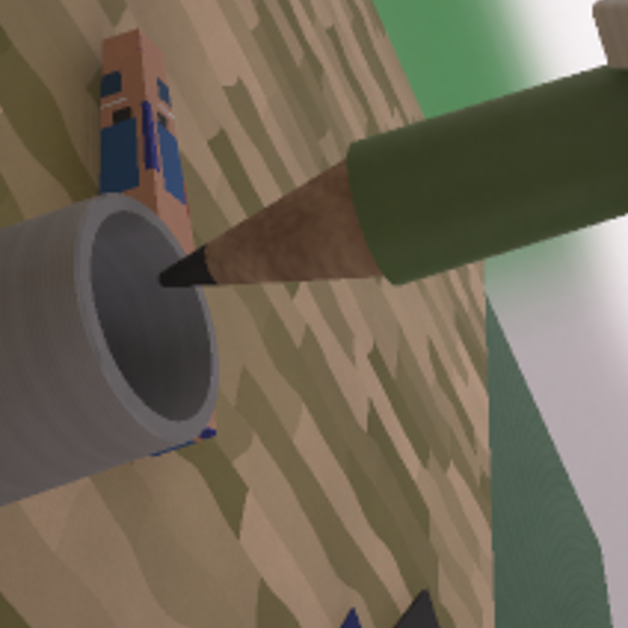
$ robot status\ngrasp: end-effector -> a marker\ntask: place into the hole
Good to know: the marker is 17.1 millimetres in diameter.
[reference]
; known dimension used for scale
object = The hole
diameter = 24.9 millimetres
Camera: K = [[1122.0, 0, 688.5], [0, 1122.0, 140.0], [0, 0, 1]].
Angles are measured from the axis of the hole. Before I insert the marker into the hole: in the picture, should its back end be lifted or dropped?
Lifted
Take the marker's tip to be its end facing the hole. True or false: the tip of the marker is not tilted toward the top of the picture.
False
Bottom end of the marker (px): (162, 280)
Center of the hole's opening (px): (155, 314)
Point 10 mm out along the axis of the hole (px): (240, 285)
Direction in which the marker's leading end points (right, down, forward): [-0.95, 0.30, -0.04]
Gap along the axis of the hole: 2.6 mm
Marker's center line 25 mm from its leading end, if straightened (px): (374, 207)
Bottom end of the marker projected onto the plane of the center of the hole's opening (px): (140, 287)
